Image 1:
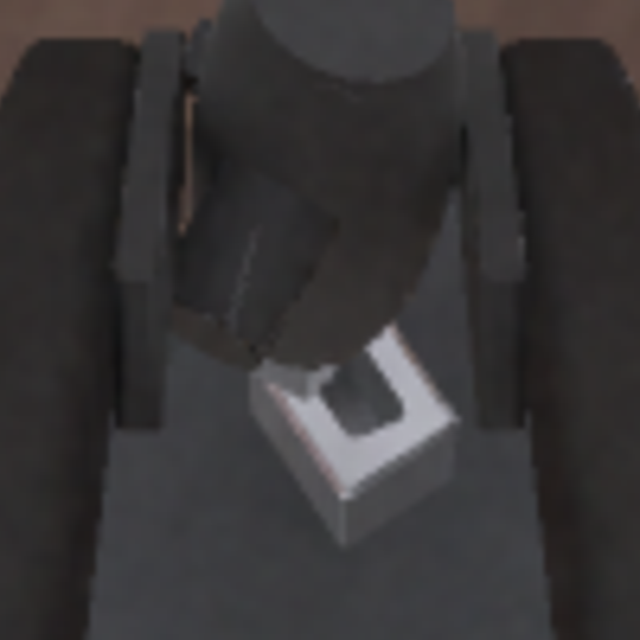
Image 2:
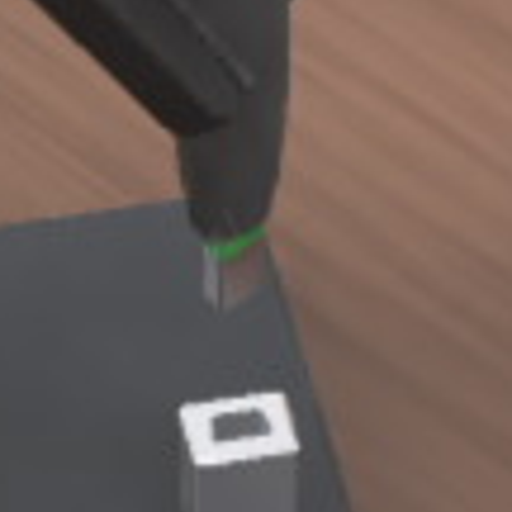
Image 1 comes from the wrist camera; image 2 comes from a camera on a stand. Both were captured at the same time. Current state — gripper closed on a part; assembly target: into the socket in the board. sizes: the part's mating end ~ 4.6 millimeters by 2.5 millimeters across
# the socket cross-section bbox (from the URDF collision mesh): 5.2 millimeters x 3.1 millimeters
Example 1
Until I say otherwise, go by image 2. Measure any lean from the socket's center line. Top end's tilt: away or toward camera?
toward
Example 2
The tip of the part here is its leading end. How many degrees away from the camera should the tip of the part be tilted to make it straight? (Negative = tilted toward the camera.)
-3°
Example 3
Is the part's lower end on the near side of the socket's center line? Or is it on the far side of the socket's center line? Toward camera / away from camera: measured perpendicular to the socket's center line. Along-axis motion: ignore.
far side
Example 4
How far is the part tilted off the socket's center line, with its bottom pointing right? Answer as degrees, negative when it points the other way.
+1
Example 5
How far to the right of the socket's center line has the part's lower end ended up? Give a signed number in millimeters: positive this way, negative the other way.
-0.7
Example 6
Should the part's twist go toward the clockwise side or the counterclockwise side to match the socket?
clockwise
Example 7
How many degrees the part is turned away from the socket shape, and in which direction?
28° counterclockwise
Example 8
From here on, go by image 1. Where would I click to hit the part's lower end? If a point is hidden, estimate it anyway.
[283, 359]
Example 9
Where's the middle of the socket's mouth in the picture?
[351, 385]
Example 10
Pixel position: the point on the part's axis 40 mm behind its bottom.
[340, 50]
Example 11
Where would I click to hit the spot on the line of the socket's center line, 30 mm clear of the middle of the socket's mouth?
[356, 193]
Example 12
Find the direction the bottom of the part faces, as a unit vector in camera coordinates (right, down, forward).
[-0.06, 0.44, 0.89]
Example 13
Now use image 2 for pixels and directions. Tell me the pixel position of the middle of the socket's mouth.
[239, 425]
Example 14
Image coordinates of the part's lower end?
[232, 290]
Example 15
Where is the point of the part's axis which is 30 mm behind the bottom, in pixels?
[229, 34]
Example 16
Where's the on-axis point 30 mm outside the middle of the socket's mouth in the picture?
[244, 163]
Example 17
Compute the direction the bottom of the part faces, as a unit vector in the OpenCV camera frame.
[-0.03, 0.59, 0.80]
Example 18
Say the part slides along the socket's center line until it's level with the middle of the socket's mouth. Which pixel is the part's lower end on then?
[230, 392]
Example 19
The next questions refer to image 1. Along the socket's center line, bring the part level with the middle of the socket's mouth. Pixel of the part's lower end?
[286, 426]
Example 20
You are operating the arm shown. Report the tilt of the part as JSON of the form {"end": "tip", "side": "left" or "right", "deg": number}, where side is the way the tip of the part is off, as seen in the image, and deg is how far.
{"end": "tip", "side": "left", "deg": 3}
